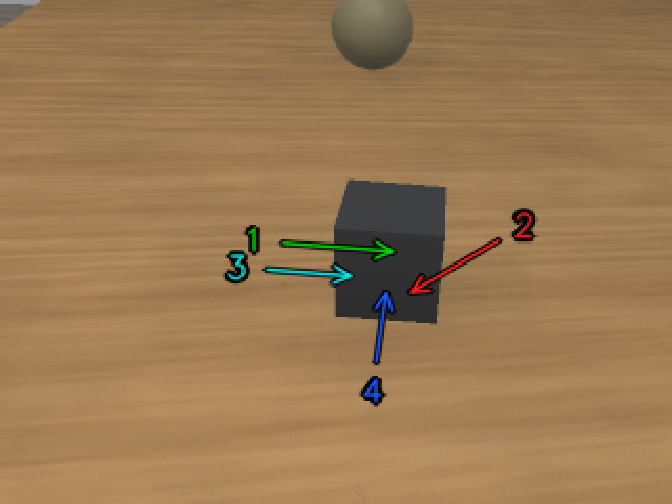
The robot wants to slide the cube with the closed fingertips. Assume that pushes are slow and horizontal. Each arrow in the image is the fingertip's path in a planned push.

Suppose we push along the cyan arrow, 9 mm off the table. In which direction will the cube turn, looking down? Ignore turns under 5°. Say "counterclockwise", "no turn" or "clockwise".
counterclockwise
